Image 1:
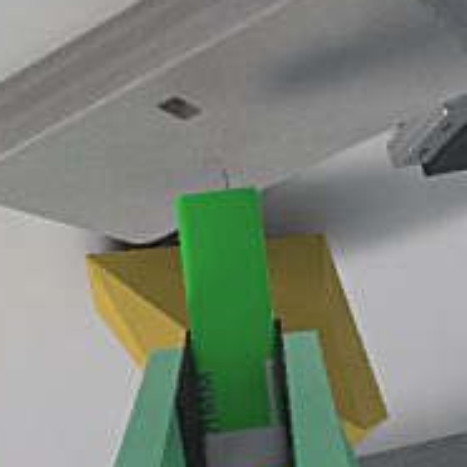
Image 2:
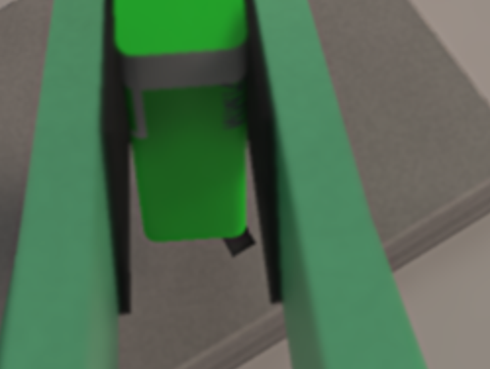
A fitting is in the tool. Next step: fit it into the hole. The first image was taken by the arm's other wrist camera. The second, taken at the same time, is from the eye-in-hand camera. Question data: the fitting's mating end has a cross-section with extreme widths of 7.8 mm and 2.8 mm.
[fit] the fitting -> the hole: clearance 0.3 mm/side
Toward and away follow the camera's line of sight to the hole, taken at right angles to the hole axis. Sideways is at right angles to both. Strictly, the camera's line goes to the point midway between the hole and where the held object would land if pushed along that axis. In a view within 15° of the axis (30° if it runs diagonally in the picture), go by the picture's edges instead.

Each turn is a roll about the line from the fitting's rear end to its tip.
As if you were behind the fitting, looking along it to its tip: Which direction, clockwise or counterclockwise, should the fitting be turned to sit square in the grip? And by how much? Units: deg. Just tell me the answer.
0 degrees
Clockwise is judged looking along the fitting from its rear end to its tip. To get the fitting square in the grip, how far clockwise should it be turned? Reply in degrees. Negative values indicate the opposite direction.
0
